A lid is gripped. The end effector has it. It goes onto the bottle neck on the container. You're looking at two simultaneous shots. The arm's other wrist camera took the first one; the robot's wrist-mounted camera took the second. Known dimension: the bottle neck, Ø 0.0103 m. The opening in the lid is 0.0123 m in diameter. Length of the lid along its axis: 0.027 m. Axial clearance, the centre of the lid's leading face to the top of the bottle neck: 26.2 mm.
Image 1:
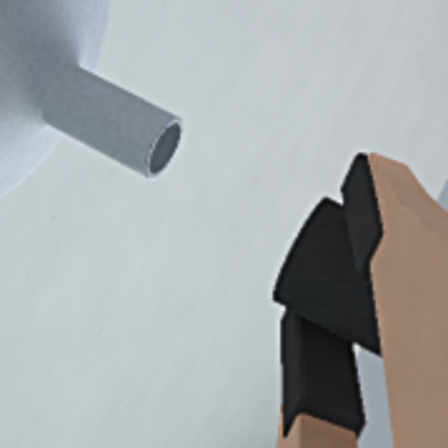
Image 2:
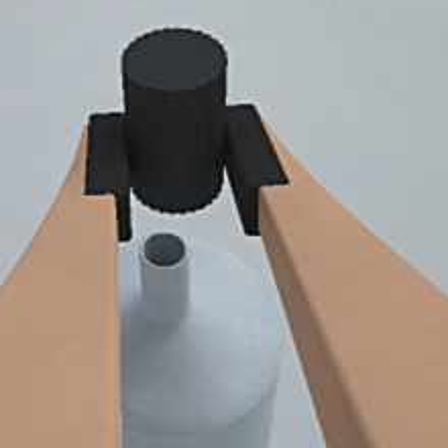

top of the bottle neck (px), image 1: (165, 148)
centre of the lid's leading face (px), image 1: (300, 248)
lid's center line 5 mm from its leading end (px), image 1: (332, 265)
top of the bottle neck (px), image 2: (164, 249)
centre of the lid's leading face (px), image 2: (175, 180)
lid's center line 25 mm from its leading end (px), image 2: (173, 67)
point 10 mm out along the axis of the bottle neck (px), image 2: (162, 218)
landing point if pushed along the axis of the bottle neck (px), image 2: (177, 267)
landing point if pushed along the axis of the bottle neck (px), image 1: (145, 166)

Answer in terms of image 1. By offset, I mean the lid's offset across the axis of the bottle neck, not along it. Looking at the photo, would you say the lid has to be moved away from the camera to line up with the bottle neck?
Yes

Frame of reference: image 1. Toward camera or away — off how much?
3.5 mm toward the camera.

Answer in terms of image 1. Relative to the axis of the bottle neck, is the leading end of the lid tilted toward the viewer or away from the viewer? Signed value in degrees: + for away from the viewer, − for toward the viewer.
-4

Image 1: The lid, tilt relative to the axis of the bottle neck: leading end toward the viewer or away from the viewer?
toward

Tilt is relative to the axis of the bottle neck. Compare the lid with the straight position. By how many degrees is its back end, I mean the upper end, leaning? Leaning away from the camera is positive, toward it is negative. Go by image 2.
+4°

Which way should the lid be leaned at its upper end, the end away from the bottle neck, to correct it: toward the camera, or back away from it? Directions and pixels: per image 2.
Toward the camera
